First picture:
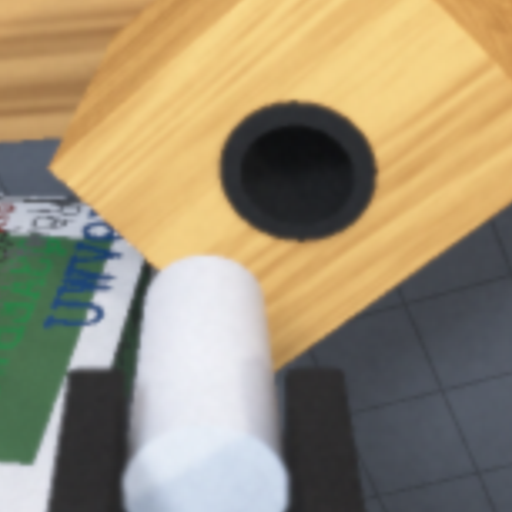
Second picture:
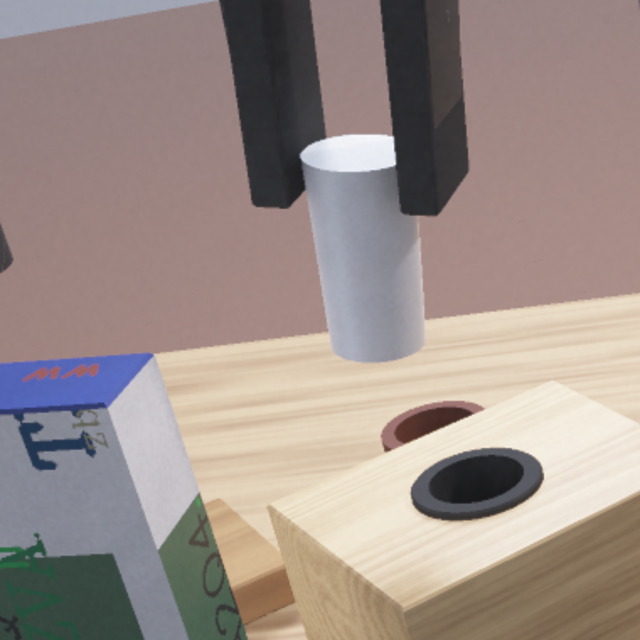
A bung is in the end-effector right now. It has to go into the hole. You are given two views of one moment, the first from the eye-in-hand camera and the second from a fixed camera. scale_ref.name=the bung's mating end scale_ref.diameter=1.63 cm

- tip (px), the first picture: (205, 306)
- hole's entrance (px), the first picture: (297, 175)
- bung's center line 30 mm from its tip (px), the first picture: (205, 475)
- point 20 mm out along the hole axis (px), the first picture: (288, 250)
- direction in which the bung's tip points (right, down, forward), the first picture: [0.00, -0.36, 0.93]
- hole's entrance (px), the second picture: (476, 478)
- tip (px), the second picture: (378, 342)
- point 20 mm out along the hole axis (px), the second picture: (453, 376)
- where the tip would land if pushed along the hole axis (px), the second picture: (416, 492)
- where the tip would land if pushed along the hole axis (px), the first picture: (229, 192)
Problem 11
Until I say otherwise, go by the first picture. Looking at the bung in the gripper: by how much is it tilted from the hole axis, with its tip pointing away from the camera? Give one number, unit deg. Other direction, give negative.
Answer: 1
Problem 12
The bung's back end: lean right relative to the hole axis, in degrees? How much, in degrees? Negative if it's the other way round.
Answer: 7
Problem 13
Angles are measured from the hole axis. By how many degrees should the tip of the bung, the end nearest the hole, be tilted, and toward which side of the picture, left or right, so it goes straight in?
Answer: 7° to the right
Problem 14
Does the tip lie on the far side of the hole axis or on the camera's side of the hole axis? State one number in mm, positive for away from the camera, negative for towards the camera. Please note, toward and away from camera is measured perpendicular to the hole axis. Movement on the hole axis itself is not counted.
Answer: 5
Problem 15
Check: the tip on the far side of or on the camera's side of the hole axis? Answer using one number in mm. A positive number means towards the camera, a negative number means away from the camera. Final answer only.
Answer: -5
